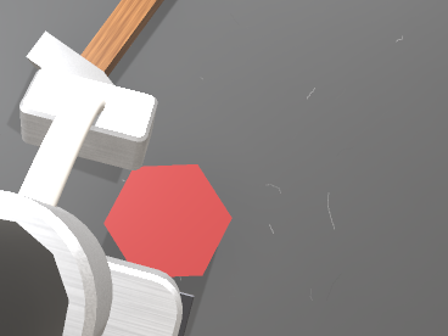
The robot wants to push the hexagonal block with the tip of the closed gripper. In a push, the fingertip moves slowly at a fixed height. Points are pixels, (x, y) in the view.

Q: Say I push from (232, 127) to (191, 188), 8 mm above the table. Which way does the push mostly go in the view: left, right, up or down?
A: down

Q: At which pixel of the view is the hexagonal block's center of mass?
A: (168, 221)

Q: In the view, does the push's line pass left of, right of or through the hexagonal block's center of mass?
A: Through it

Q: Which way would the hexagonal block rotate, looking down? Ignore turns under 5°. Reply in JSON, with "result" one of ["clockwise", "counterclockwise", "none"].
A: {"result": "none"}
